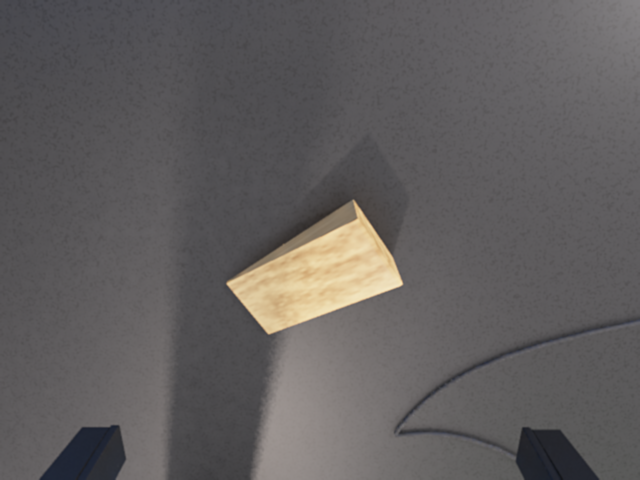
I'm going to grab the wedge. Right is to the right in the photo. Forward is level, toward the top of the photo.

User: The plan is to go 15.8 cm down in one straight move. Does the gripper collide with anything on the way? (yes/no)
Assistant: no
